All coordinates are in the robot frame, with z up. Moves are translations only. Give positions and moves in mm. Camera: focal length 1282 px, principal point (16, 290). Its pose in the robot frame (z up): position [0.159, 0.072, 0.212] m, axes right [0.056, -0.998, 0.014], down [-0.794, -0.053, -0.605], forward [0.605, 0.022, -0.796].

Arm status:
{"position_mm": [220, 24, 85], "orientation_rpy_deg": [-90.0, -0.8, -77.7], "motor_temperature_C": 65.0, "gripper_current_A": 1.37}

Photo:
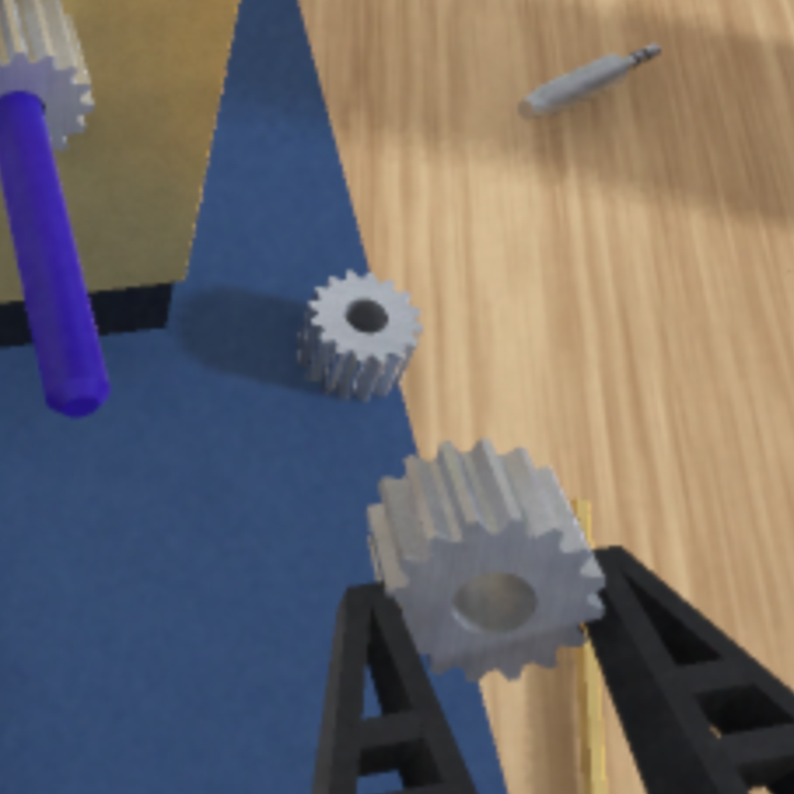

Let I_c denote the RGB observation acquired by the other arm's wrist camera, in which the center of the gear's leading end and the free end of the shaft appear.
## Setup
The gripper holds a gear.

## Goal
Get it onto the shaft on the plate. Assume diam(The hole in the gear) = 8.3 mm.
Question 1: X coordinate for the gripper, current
220 mm
